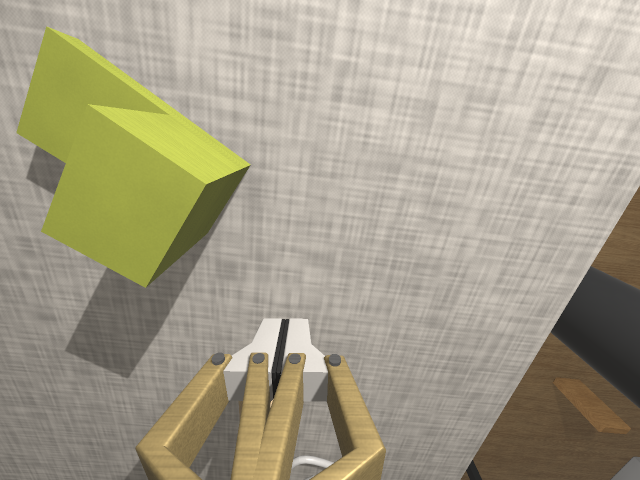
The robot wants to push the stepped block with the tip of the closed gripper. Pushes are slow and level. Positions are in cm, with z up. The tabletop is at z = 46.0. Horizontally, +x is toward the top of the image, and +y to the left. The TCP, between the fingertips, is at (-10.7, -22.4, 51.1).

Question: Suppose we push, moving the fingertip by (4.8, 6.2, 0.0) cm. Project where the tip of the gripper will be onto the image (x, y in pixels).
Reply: (128, 239)

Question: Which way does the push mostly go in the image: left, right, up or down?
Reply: left

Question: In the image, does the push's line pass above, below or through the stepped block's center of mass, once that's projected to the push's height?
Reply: Below it

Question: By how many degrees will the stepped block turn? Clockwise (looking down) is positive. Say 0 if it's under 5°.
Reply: 31
